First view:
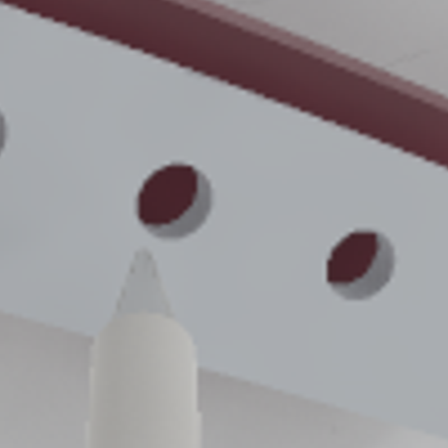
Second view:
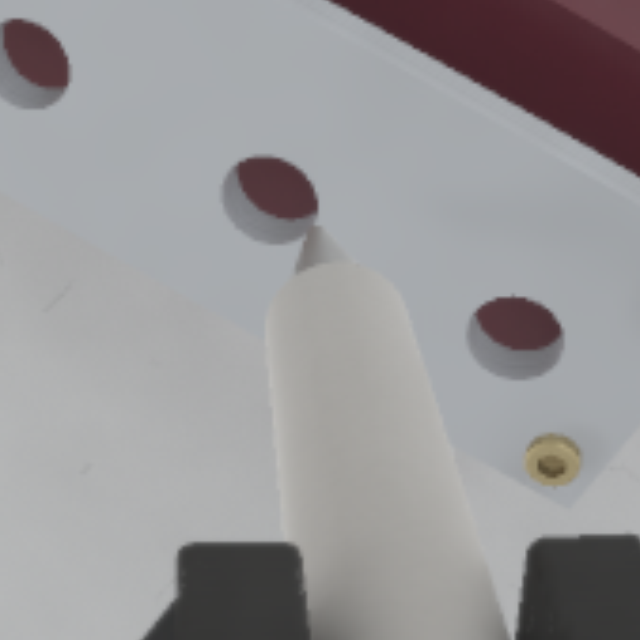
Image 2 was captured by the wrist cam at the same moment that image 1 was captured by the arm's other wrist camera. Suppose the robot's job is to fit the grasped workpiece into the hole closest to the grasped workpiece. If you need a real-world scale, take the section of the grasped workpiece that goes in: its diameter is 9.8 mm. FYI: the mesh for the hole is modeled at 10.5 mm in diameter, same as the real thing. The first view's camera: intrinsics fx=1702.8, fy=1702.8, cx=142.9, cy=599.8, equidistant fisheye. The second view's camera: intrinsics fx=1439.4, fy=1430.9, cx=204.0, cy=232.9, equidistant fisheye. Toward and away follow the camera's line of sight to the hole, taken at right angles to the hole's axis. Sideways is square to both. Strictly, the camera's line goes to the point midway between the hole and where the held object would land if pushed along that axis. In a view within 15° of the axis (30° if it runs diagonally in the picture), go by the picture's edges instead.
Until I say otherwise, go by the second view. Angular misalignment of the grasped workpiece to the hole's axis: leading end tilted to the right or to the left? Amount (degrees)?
12° left
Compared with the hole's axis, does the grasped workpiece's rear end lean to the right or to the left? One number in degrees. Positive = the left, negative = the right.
-12
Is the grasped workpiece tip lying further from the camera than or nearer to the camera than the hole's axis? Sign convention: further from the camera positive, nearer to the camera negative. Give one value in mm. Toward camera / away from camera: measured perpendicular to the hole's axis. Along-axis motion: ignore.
-6
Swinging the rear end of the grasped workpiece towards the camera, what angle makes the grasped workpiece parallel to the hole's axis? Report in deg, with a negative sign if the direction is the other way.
-16
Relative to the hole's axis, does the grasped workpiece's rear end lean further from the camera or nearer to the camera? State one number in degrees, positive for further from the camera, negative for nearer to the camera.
-16
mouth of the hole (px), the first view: (174, 202)
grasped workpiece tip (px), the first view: (143, 254)
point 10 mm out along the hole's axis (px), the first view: (201, 227)
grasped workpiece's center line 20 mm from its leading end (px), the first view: (143, 344)
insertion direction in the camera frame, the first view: [-0.31, -0.52, 0.80]
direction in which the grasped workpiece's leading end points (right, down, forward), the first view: [0.00, -0.68, 0.74]
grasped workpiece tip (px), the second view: (316, 234)
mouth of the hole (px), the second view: (269, 200)
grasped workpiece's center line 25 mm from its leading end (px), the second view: (339, 342)
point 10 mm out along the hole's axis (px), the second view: (241, 246)
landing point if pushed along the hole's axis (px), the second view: (340, 188)
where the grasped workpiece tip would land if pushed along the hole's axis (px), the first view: (119, 228)
